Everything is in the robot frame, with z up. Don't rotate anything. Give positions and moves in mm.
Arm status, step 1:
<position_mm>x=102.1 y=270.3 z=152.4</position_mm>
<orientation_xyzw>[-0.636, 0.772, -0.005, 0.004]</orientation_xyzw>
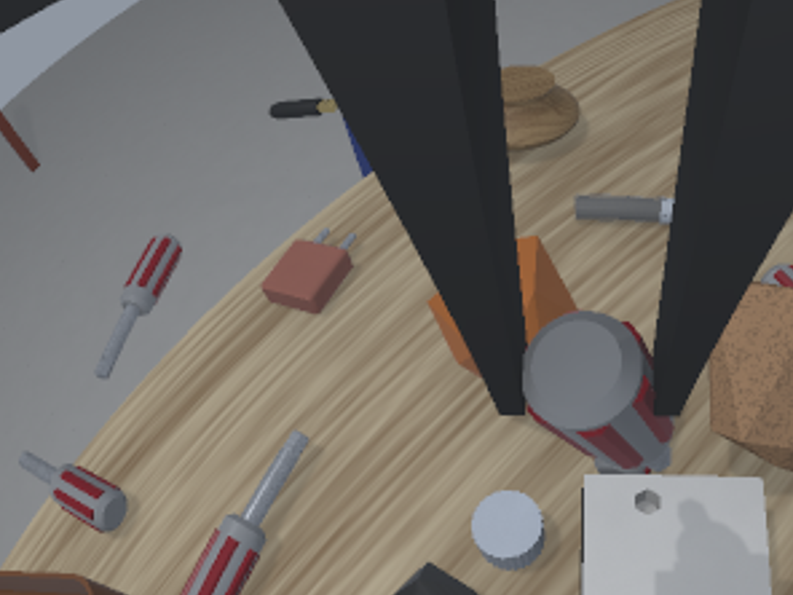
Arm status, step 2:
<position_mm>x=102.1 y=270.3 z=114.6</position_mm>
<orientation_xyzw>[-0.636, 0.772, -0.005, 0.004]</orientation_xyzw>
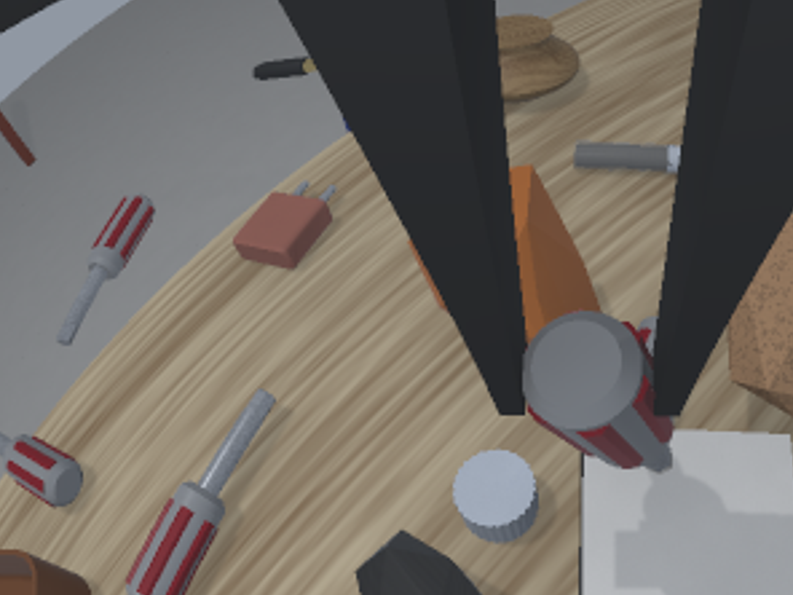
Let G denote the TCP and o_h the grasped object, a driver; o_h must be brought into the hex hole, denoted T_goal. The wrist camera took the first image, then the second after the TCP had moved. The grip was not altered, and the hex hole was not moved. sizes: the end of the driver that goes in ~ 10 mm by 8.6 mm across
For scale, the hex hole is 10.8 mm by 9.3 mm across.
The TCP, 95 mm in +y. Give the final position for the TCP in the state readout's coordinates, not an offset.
x=102.1 y=365.3 z=114.6
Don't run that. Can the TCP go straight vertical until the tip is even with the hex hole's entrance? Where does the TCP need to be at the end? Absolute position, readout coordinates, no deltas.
x=102.1 y=270.3 z=111.4
